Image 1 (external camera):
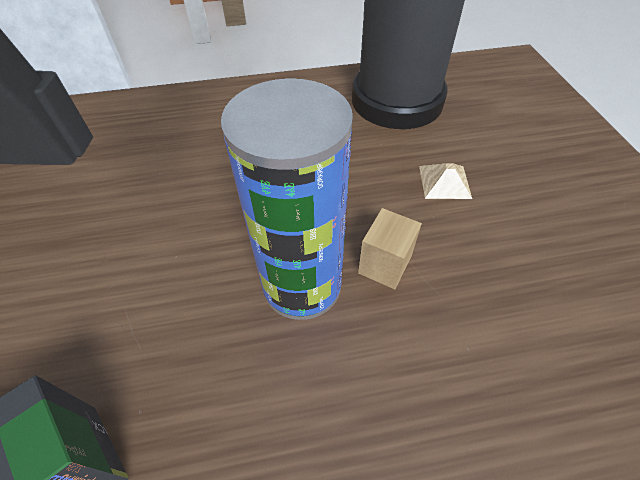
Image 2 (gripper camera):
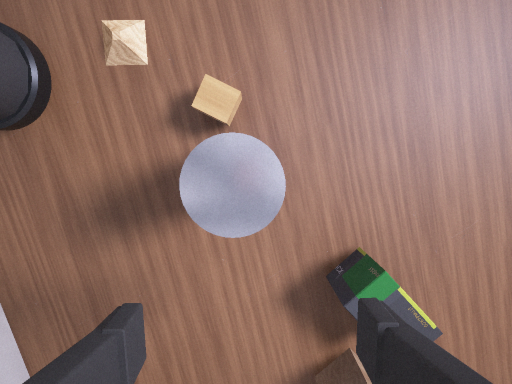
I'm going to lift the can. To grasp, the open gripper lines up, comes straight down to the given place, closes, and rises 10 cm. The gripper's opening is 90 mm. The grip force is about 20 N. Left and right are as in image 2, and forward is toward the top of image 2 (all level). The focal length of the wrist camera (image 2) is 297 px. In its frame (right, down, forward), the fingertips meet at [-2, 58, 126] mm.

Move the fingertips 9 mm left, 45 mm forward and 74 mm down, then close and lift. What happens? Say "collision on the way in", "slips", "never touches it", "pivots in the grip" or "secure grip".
secure grip

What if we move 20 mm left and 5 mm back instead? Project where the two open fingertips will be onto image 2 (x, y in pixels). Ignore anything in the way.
[97, 341] and [309, 336]
